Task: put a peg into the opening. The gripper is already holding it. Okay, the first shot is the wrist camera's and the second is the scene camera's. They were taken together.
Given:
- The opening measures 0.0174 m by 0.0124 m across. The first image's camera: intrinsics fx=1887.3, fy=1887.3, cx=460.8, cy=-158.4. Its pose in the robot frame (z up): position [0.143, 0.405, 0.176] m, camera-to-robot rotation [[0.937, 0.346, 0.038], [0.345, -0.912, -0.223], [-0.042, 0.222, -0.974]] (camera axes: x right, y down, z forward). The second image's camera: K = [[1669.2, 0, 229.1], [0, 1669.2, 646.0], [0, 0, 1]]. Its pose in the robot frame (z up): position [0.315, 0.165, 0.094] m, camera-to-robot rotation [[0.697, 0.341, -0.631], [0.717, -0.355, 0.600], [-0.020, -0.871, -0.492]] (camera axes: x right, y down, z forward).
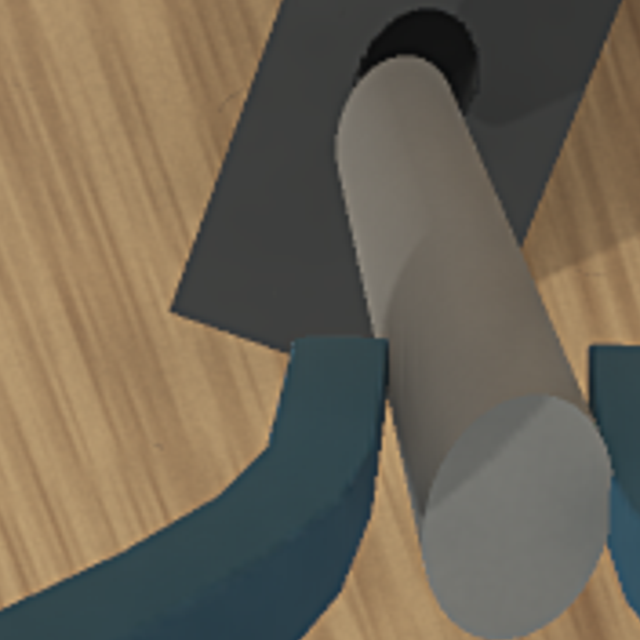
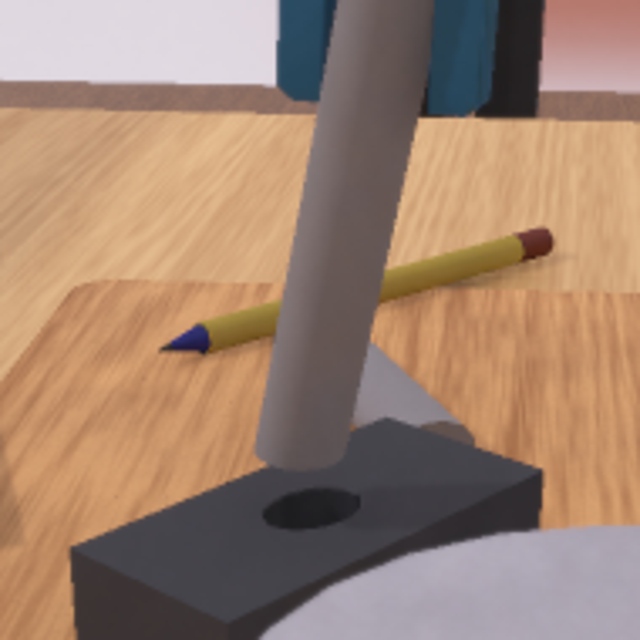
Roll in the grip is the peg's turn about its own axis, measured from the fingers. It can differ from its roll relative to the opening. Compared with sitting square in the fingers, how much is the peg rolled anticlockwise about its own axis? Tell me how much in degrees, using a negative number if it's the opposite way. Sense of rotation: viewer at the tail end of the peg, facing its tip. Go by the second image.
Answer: -10.4
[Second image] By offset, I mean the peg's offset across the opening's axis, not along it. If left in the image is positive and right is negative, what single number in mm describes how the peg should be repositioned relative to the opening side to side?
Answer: -1.9 mm
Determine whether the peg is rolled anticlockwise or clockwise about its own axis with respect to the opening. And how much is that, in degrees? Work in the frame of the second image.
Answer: 8.6° anticlockwise
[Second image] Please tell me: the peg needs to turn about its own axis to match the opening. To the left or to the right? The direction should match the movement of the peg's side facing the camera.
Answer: left
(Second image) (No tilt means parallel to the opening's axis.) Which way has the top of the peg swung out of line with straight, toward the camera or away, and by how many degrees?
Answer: Toward the camera, 1.8°
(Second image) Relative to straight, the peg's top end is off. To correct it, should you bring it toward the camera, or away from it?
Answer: away
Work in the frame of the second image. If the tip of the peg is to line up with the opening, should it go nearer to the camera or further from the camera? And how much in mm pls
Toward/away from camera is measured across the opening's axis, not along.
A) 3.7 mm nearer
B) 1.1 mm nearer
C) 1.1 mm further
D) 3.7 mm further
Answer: C
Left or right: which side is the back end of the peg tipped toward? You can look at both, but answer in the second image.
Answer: Right
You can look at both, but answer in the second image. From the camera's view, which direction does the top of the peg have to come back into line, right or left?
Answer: Left
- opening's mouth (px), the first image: (415, 85)
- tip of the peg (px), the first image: (396, 136)
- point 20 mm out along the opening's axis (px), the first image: (402, 157)
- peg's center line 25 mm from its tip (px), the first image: (426, 229)
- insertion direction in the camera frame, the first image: [0.04, -0.22, 0.97]
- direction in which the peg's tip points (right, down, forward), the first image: [-0.14, -0.18, 0.97]
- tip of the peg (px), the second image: (300, 449)
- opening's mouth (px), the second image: (312, 507)
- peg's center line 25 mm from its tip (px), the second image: (332, 290)
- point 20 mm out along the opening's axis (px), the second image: (312, 384)
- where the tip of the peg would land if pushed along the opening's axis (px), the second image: (300, 510)
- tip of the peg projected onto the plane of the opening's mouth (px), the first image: (403, 100)
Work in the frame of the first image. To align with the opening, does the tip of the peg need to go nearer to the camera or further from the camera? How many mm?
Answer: 2.0 mm nearer
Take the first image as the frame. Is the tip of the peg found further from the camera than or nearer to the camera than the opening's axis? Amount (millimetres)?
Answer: 2.0 mm further
